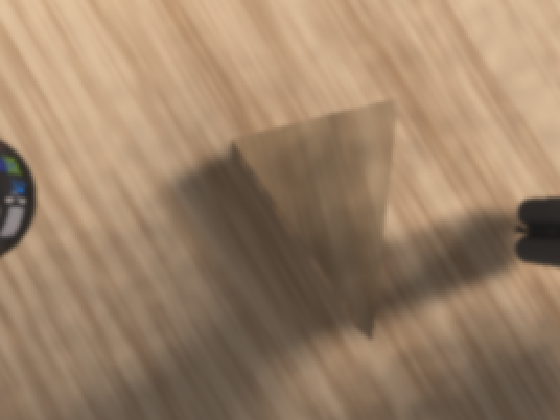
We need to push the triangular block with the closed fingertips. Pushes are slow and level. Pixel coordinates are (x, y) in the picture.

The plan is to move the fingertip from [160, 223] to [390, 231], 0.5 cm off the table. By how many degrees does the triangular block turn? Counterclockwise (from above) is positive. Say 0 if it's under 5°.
31
